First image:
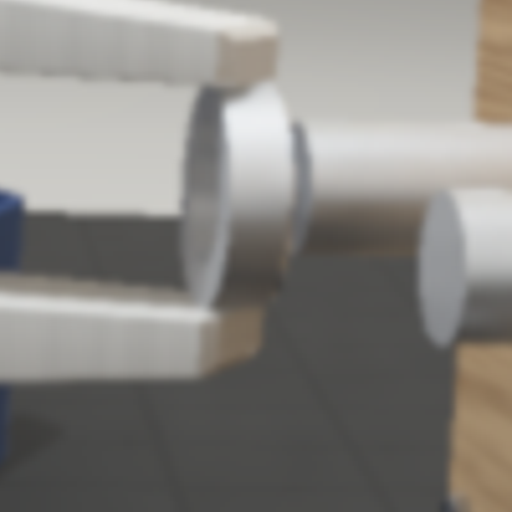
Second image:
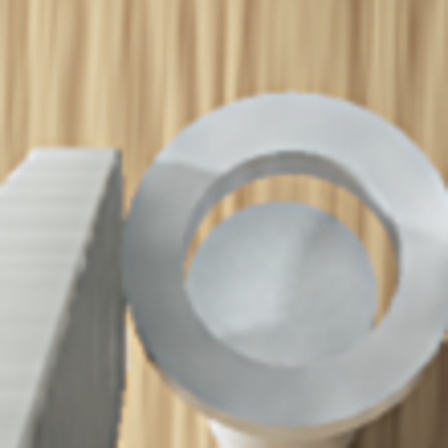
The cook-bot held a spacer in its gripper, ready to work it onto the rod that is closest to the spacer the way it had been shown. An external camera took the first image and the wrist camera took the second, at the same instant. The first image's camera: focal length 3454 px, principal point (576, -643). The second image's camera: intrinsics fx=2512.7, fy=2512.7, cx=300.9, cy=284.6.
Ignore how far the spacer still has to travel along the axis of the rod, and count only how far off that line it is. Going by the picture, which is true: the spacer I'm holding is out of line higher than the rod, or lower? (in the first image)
lower
